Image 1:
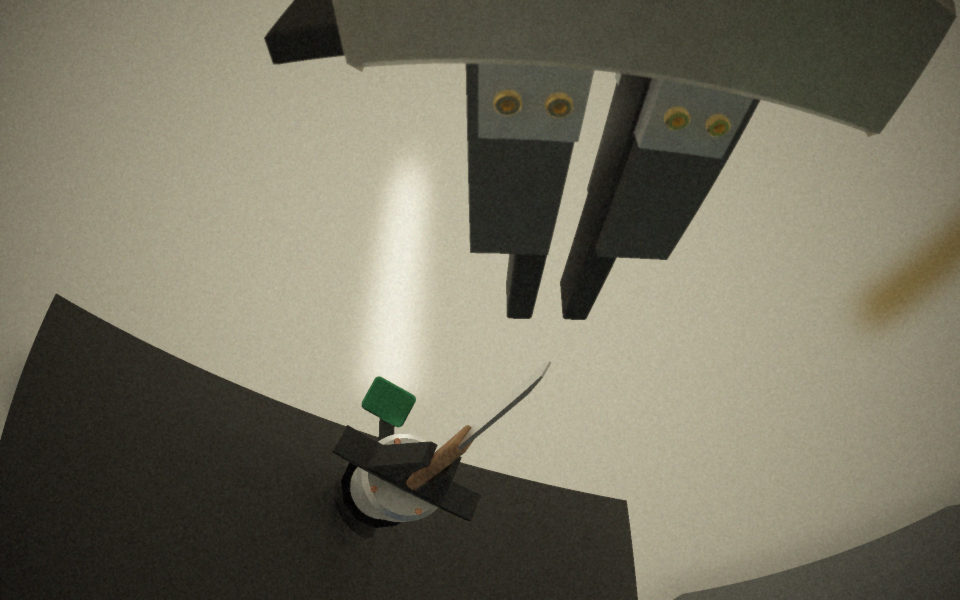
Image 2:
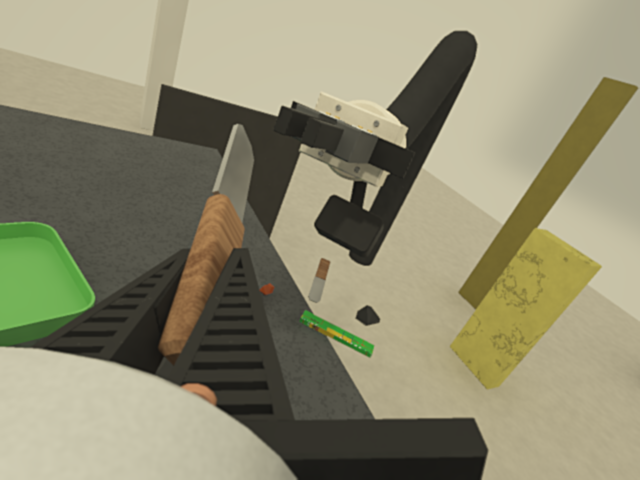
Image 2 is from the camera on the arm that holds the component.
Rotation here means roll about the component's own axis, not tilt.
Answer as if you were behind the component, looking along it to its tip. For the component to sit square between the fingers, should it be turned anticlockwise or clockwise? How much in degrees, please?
Clockwise, 15°

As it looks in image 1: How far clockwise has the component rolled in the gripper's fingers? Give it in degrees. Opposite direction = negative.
+15

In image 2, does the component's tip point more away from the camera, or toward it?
Away
